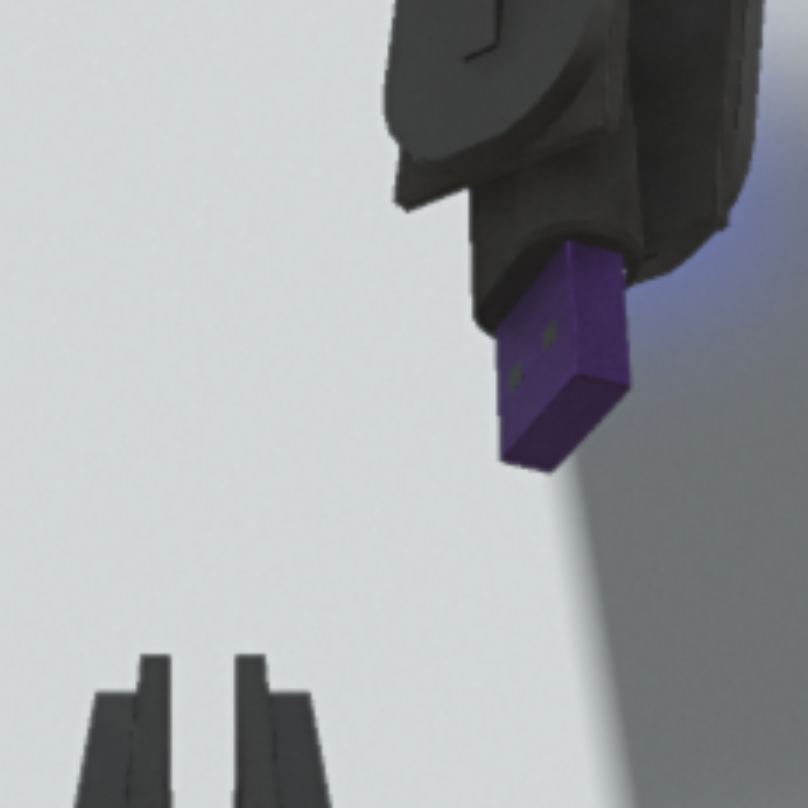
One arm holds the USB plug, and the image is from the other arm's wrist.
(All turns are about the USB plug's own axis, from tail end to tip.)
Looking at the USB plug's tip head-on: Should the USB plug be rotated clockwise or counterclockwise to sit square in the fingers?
clockwise
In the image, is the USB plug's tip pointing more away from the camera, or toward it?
toward
